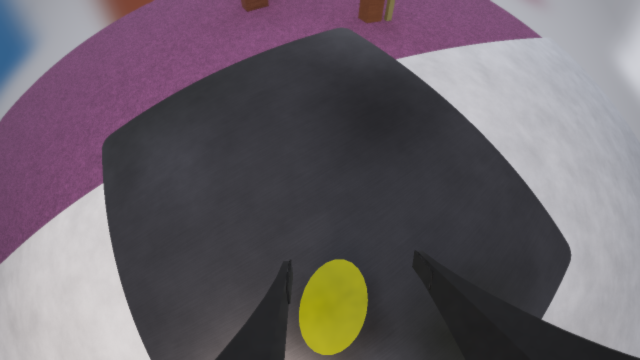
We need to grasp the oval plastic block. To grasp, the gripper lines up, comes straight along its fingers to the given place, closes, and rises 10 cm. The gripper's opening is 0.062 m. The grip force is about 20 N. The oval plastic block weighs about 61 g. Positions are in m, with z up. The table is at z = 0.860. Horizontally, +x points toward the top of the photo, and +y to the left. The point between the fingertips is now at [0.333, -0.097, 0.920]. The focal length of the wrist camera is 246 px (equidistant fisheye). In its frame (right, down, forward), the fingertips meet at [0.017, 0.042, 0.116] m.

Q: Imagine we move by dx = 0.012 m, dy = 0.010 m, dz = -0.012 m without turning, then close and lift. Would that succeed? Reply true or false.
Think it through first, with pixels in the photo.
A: Open fingertips: [277, 249] and [387, 243]
Their height above the table: 0.048 m
Way in: clear.
Between the pads: nothing. They close 0.003 m to the side of it.
Answer: false

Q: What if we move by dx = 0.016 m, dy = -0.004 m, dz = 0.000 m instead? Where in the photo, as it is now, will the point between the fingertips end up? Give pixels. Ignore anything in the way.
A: [361, 235]
